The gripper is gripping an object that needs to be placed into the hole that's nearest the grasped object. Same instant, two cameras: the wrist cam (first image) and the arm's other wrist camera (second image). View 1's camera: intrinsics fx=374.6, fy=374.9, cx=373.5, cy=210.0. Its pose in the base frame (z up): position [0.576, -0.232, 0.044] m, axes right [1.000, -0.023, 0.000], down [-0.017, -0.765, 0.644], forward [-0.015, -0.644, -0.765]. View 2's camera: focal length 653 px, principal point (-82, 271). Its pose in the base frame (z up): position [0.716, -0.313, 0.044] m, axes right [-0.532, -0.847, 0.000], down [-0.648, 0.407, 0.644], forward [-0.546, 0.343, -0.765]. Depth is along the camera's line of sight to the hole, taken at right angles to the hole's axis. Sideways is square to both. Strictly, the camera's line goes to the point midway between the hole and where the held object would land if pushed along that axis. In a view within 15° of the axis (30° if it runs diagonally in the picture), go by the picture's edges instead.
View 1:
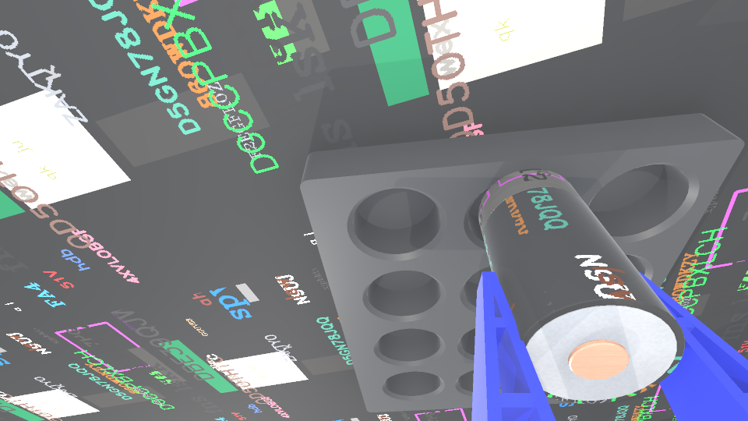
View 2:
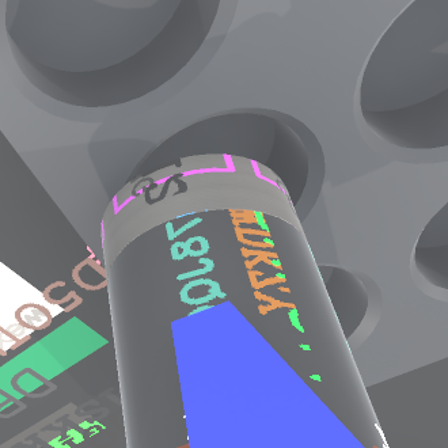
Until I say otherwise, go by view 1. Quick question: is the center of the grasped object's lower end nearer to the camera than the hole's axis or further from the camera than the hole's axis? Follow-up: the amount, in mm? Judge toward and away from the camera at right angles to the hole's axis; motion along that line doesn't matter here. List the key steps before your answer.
View 1: leading end at (526, 211), hole at (515, 217)
View 2: leading end at (191, 220), hole at (218, 199)
Let g be the gap along the axis, d the offset away from view 1's camera, and s the offset to the right in view 1
s ≈ 4.2 mm
In view 1 it looks -0.5 mm out along the axis: 0.71 g + 0.7 d - 0.01 s = -0.5
In view 2 it looks 1.0 mm out along the axis: 0.65 g - 0.29 d - 0.7 s = 1.0
Solving: g = 4.0 mm, d = -4.7 mm
Answer: nearer, 4.7 mm
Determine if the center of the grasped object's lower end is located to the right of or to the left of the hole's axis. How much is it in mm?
right, 4.2 mm
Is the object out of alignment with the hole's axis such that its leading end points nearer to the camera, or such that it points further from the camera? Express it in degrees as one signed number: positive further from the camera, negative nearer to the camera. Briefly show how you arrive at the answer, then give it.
If it were straight, the object would be seen about 45° from end-on
It's seen about 34° from end-on
Its tail end leans 45 - 34 = 11° nearer to the camera, so its leading end points further from the camera
Answer: 11
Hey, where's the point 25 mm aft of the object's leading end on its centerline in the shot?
(547, 254)
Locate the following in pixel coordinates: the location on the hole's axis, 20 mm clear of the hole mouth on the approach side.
(532, 257)
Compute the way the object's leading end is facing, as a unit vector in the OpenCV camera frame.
[0.11, -0.50, 0.86]
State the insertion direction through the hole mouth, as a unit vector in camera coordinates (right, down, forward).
[0.00, -0.64, 0.76]
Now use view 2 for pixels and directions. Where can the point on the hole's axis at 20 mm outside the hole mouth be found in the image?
(260, 265)
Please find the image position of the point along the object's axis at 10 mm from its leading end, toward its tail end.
(200, 260)
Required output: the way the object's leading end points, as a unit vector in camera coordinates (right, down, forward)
[0.09, -0.77, 0.64]
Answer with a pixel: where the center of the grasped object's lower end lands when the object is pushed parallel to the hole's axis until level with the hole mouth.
(184, 208)
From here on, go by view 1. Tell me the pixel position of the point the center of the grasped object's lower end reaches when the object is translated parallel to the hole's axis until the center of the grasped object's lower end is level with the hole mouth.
(522, 204)
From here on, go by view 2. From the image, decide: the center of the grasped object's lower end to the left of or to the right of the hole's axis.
left
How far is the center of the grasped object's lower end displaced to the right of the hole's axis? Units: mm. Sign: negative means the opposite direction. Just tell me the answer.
-6.1
